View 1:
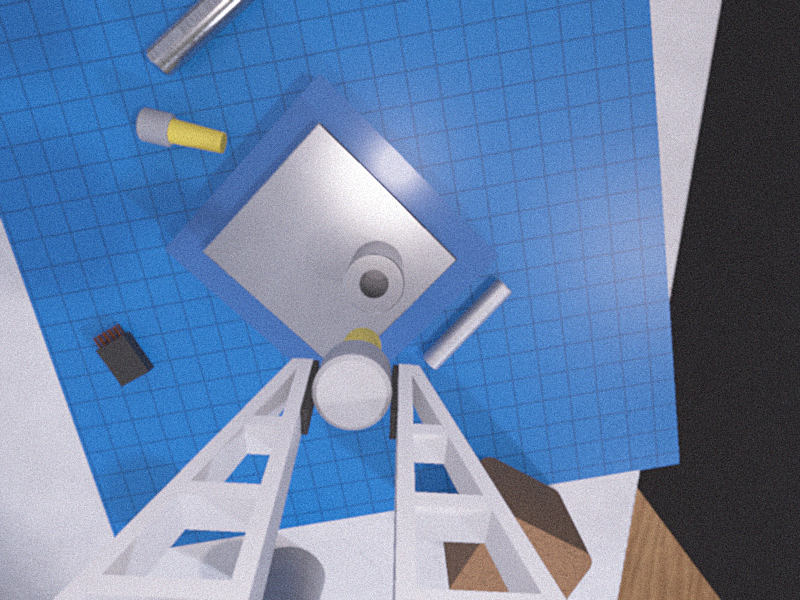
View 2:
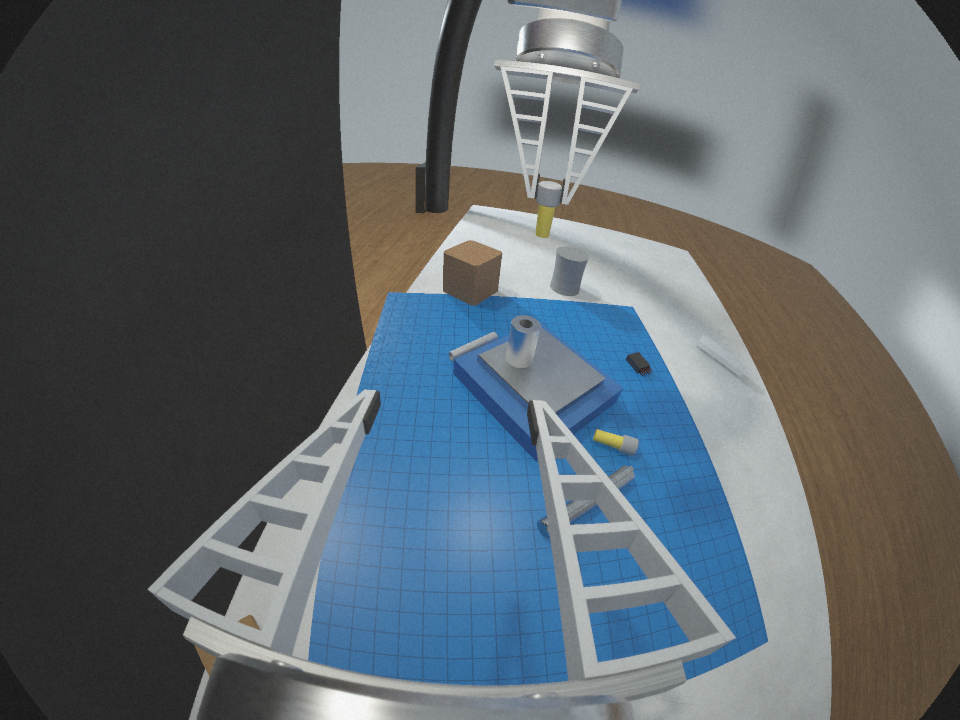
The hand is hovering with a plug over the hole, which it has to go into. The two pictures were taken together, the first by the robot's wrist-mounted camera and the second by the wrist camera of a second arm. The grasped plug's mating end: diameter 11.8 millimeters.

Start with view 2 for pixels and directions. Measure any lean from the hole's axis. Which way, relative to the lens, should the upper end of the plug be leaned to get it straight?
Away from the lens

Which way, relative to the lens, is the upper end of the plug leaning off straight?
Toward the lens

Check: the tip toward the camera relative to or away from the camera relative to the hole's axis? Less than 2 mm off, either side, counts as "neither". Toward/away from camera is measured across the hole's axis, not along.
neither
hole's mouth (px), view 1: [373, 284]
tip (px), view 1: [362, 345]
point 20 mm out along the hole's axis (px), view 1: [371, 294]
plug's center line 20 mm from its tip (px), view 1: [357, 366]
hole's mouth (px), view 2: [526, 323]
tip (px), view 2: [542, 234]
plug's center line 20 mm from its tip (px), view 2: [546, 210]
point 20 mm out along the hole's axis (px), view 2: [529, 304]
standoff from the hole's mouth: 84 mm
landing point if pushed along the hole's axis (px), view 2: [525, 323]
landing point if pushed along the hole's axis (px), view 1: [374, 283]

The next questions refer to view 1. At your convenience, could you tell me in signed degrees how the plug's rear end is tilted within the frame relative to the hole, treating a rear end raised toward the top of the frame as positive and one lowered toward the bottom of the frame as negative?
+4°

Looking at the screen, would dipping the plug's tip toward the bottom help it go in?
No
